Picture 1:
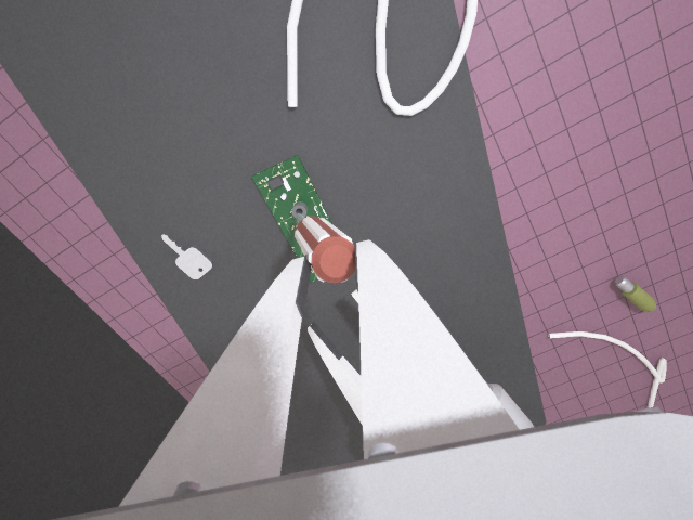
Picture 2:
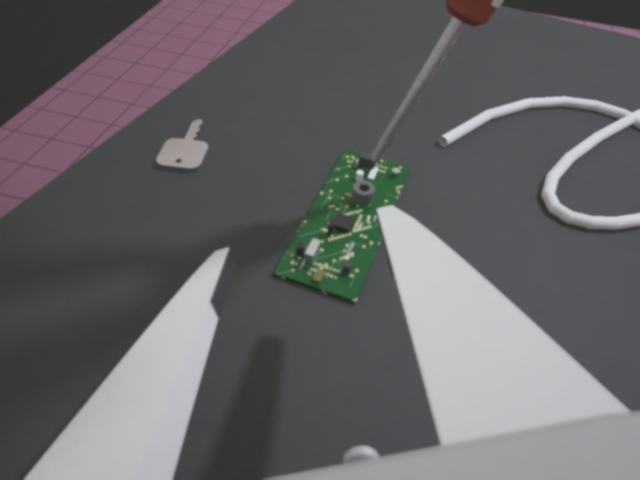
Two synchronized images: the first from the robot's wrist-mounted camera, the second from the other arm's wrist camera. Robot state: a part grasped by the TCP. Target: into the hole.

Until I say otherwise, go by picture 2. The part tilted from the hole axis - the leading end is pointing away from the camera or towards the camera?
Towards
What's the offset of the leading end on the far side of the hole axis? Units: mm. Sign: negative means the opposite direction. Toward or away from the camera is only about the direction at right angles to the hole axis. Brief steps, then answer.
Picture 2: leading end at x=375, y=158, hole at x=364, y=187
Picture 1: leading end at x=298, y=217, hole at x=299, y=212
Let g be the gap along the axis, d the offset away from picture 2's camera, and s the offset to the right in picture 2
s ≈ 3.0 mm
In picture 2 it looks 15.1 mm out along the axis: 0.76 g + 0.65 d - 0.01 s = 15.1
In picture 1 it looks 3.7 mm out along the axis: 0.36 g - 0.57 d - 0.74 s = 3.7
Solving: g = 18.7 mm, d = 1.4 mm
Answer: 1.4
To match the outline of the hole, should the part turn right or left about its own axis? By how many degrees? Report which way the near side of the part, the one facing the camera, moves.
Hard to tell from this view: probably between 17° left and 15° right. I'd look again from closer, or from another side.
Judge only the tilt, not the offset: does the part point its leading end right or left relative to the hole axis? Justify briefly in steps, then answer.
Leading end at x=375, y=158
50 mm back along its center line: x=428, y=71
If it were straight, that would be at x=393, y=65
The difference has a component of 36.2 px right
At about 2.35 px/mm, that's 36.2 / 2.35 = 15.4 mm
Its back end leans asin(15.4 / 50) = 18° that way, so its leading end points left
Answer: Left
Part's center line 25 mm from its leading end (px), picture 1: x=302, y=221
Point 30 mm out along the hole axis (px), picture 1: x=295, y=226
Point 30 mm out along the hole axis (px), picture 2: x=372, y=140
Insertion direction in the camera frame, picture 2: [-0.06, 0.67, 0.74]
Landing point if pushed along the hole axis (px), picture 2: x=370, y=186
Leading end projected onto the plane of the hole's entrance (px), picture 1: x=301, y=208
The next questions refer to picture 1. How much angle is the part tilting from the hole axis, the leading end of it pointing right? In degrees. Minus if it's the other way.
-7
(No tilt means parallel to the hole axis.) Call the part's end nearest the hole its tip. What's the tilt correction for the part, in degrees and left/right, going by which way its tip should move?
7° right
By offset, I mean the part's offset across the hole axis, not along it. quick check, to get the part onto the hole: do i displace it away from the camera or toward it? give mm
away from the camera, 3.3 mm
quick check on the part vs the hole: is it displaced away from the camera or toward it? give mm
toward the camera, 3.3 mm
